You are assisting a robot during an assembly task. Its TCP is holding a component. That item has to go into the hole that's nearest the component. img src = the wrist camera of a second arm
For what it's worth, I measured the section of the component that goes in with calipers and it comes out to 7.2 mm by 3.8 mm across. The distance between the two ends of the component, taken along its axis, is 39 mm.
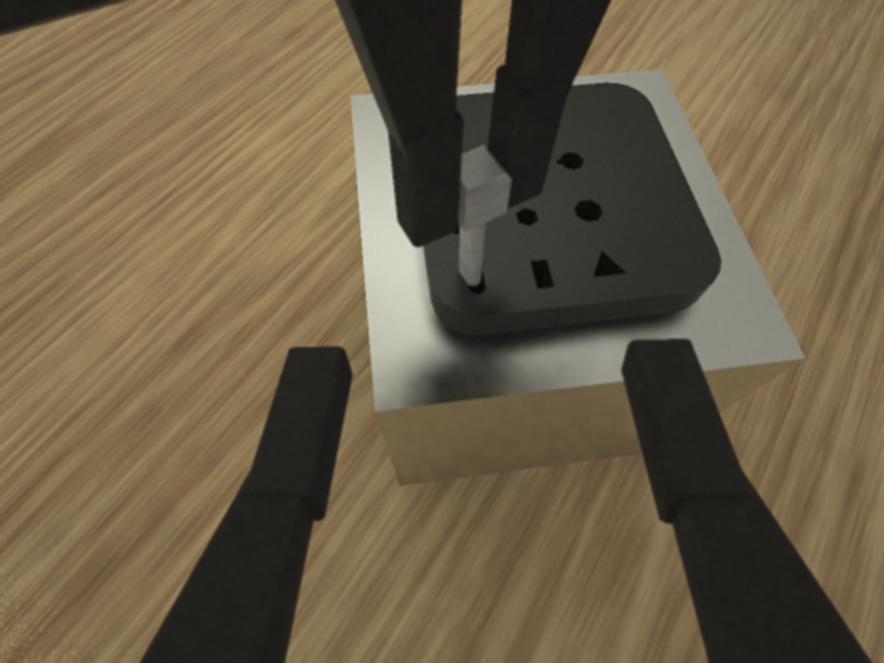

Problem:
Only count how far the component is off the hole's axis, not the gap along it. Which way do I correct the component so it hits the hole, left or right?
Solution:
right

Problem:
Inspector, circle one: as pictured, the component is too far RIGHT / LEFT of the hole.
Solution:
Left

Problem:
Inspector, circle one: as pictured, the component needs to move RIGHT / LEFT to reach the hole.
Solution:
Right

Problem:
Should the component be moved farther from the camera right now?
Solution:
No

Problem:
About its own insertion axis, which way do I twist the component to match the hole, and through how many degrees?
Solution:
Clockwise, through 21 degrees.
